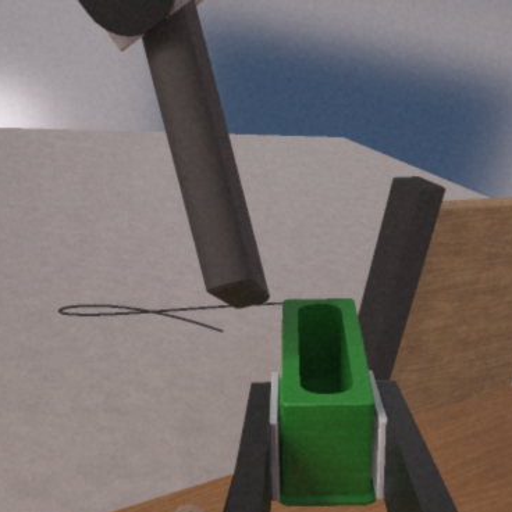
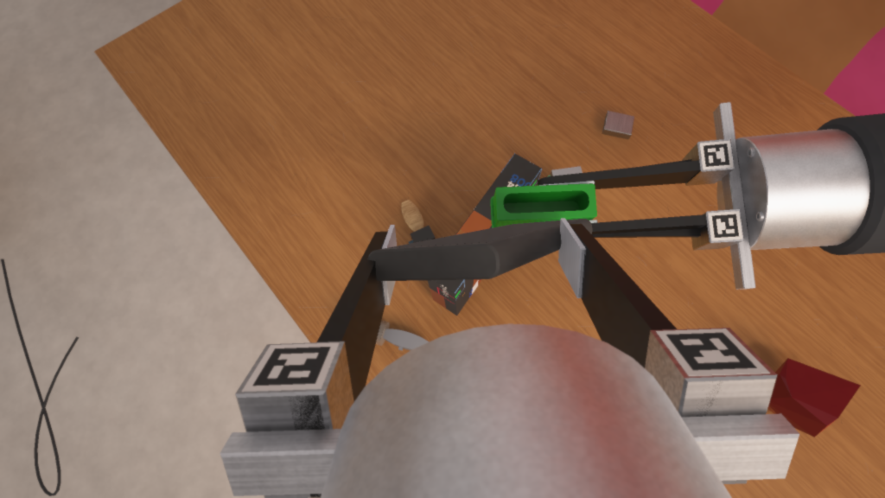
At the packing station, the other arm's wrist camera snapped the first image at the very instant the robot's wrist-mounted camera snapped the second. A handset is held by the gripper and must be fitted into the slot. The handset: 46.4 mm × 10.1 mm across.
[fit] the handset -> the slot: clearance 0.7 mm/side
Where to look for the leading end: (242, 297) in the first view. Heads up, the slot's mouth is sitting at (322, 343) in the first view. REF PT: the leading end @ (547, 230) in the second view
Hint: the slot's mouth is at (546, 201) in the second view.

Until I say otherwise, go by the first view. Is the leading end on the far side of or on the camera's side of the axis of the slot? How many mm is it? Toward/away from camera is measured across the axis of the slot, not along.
Far side, 2.6 mm
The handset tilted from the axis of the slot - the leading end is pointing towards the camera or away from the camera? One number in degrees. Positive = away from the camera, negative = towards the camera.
-29
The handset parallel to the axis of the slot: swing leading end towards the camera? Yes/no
No
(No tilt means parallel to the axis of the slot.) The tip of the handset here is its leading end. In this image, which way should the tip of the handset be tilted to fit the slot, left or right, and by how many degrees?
Left, 13 degrees
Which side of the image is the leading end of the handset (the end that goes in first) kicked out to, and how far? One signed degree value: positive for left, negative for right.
-13°
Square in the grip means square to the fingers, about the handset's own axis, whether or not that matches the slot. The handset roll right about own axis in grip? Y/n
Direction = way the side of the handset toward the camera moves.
Yes
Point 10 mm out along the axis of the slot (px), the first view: (322, 304)
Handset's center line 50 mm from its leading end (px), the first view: (189, 87)
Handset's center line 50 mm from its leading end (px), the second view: (513, 240)
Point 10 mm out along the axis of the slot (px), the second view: (549, 197)
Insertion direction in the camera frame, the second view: [0.02, 0.15, 0.99]
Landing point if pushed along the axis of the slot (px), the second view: (544, 234)
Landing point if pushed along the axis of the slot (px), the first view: (244, 340)
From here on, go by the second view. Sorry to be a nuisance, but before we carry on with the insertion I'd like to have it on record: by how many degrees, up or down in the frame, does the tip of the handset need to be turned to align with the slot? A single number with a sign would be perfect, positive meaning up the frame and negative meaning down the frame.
-14°
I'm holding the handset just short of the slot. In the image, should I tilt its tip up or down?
Down
